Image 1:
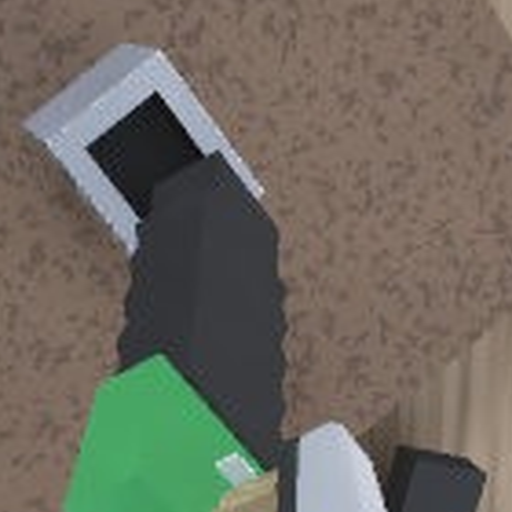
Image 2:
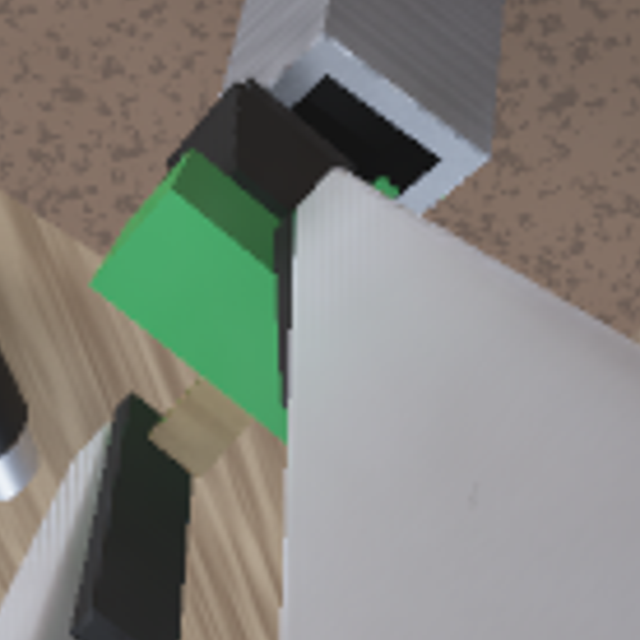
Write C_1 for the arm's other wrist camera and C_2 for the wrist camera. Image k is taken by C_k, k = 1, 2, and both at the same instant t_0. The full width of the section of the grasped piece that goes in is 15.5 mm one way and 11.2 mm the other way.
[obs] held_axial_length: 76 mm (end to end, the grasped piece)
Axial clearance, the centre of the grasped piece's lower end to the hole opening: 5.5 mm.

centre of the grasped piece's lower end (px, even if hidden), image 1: (217, 205)
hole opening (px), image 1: (158, 168)
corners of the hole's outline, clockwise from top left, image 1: (84, 148), (156, 89), (229, 188), (159, 245)
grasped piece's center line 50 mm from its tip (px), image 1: (198, 426)
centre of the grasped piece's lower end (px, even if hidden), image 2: (270, 155)
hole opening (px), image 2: (348, 150)
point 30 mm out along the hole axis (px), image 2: (318, 326)
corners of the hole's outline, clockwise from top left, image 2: (255, 140), (327, 73), (443, 160), (368, 222)
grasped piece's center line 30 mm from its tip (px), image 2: (273, 217)
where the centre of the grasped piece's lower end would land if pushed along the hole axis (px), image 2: (276, 126)
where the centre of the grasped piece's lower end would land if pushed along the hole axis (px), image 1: (209, 200)
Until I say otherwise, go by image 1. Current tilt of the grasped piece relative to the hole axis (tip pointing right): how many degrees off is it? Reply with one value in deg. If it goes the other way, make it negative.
+14.3
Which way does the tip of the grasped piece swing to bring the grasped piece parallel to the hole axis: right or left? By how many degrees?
left, 14.3°
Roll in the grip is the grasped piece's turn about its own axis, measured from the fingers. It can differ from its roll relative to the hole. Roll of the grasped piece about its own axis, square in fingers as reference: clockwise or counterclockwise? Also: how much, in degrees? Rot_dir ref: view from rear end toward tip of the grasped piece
counterclockwise, 0.2°
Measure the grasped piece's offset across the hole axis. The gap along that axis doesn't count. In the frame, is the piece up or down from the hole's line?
It's down from the line in the frame.
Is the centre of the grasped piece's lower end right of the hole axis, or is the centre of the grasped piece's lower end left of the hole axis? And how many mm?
right, 7.5 mm
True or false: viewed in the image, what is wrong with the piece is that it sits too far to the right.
True
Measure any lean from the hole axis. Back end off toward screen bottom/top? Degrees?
Toward screen bottom, 23.7°
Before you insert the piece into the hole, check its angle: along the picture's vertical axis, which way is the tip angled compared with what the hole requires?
Up
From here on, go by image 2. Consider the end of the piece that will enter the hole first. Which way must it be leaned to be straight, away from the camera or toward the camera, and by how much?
Toward the camera, 27.9°
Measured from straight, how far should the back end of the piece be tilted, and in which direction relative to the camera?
27.9°, away from the camera
